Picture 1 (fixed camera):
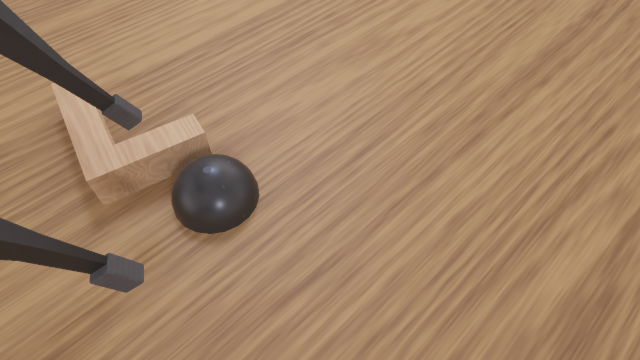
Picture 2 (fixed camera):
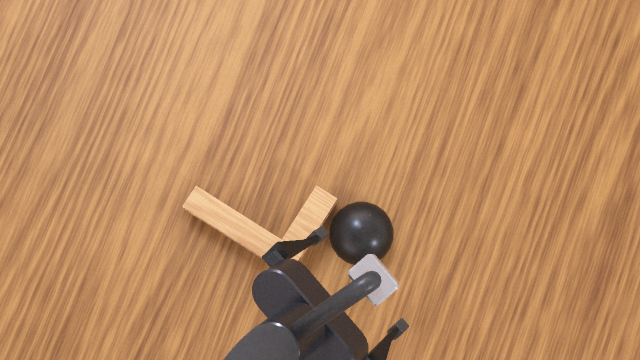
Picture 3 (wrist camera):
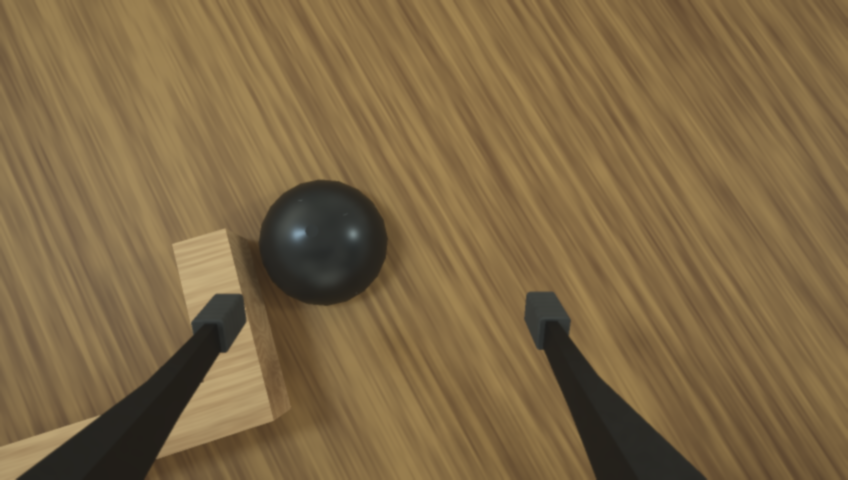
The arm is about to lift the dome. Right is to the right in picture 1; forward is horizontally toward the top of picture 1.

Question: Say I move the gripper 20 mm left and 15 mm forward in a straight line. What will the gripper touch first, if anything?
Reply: Nothing
